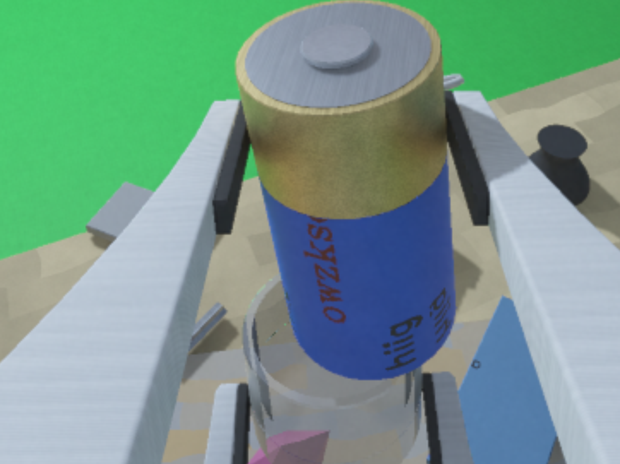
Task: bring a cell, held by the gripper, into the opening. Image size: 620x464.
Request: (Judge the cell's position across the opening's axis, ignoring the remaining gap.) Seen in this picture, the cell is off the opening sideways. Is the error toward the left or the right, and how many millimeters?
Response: Toward the right, 8.4 mm
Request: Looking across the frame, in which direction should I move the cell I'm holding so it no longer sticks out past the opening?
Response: To the left.
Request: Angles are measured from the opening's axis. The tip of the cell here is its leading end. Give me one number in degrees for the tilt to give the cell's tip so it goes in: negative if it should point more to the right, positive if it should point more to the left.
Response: +4°
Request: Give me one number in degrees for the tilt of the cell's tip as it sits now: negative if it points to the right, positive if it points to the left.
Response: -4°
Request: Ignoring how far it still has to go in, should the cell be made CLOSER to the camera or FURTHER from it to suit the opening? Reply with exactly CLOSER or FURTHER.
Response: FURTHER
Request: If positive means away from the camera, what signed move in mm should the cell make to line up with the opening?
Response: +2.9 mm
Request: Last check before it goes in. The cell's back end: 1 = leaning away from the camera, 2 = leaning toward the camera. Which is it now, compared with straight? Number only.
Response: 2
